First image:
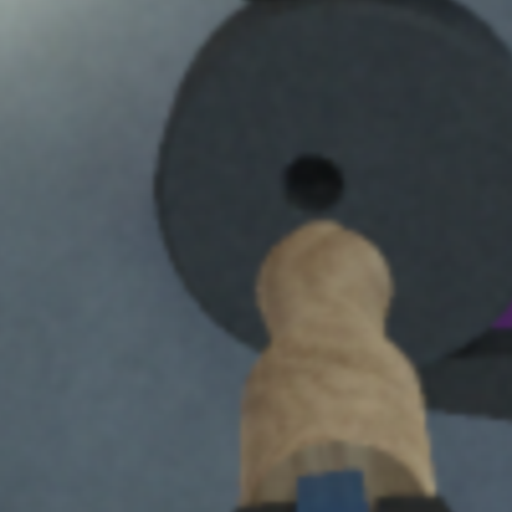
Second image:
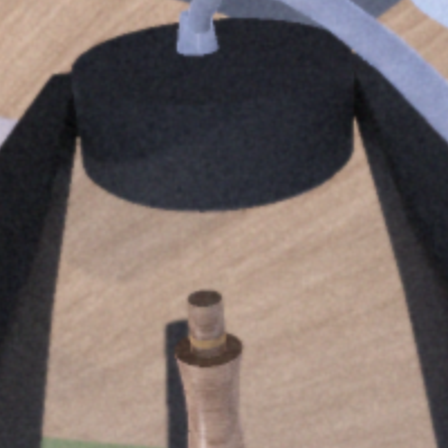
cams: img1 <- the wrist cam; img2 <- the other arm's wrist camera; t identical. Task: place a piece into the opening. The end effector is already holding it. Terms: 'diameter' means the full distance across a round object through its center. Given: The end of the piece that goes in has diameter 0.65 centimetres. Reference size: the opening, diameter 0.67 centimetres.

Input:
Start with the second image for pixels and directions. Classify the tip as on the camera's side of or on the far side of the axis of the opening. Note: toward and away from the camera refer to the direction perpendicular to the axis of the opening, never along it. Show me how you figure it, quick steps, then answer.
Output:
The second image: tip at (204, 298), opening at (204, 145)
The first image: tip at (321, 252), opening at (311, 185)
Let g be the gap along the axis, d the offset away from the second image's camera, and s the offset to the right in the second image
s ≈ -2.0 mm
In the second image it looks 26.9 mm out along the axis: 0.92 g - 0.38 d = 26.9
In the first image it looks 1.6 mm across the axis (right is positive): -0.97 d + 0.23 s = 1.6
Solving: g = 28.4 mm, d = -2.1 mm
Final answer: camera's side

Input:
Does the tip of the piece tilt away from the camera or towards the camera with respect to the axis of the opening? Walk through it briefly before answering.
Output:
Tip at (204, 298)
30 mm back along its center line: (215, 433)
If it were straight, that would be at (214, 429)
The difference has a component of 4.9 px towards the camera
At about 3.28 px/mm, that's 4.9 / 3.28 = 1.5 mm
Its back end leans asin(1.5 / 30) = 3° that way, so its tip points away from the camera
Final answer: away
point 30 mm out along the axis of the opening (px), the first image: (301, 280)
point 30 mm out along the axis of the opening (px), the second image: (216, 299)
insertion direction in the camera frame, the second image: [-0.07, -0.91, -0.40]
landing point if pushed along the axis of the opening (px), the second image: (192, 151)
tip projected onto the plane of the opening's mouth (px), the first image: (328, 165)

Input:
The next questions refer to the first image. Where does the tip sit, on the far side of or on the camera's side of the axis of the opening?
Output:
camera's side

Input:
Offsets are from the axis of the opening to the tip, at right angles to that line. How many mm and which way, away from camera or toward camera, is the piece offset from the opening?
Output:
2.4 mm toward the camera.
